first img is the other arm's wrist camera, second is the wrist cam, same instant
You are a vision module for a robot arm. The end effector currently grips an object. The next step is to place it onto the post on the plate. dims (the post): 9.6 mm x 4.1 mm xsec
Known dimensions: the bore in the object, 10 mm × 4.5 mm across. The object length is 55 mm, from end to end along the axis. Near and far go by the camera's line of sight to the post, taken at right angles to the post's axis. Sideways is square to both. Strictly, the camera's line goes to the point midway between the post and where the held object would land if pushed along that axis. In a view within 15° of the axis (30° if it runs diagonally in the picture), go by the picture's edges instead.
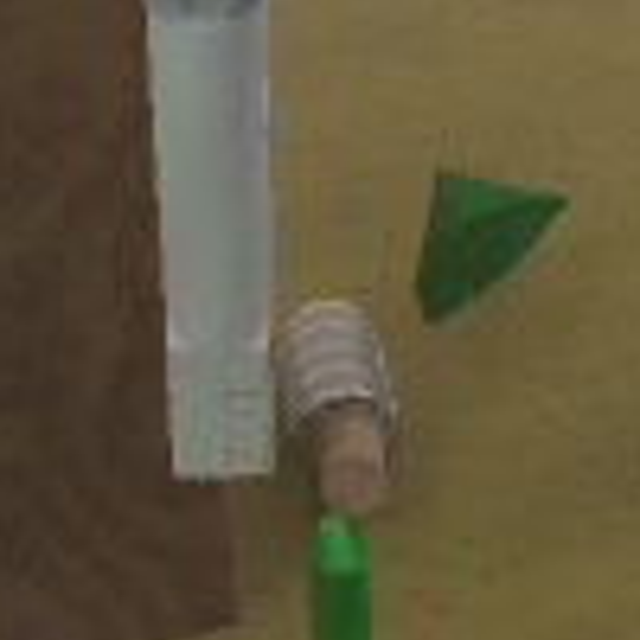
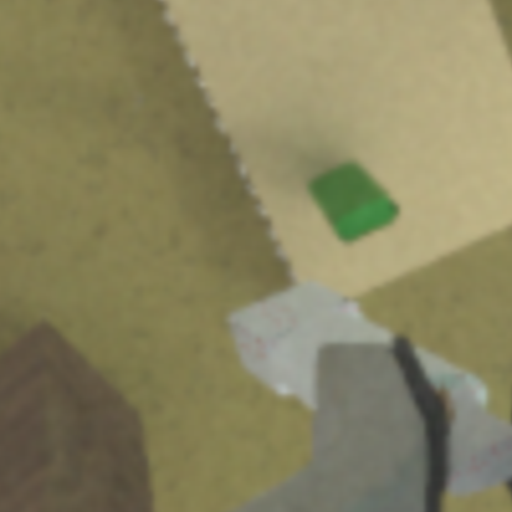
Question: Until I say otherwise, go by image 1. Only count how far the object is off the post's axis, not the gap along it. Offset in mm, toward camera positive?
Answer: -17 mm
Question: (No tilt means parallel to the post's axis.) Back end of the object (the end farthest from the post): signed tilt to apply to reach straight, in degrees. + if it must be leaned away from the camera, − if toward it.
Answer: 16°
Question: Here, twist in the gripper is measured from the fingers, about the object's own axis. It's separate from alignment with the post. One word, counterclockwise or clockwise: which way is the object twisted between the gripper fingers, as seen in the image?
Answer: counterclockwise
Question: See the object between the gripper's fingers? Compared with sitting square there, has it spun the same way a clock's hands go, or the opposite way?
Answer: It has spun the opposite way to a clock's hands, by 19°.
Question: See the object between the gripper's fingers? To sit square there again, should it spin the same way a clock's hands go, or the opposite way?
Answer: It should spin the same way as a clock's hands, by 19°.
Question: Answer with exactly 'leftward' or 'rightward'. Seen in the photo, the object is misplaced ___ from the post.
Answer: leftward
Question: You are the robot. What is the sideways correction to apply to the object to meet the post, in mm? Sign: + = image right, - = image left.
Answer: +9 mm
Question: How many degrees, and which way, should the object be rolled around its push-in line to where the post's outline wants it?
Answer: 8° counterclockwise.
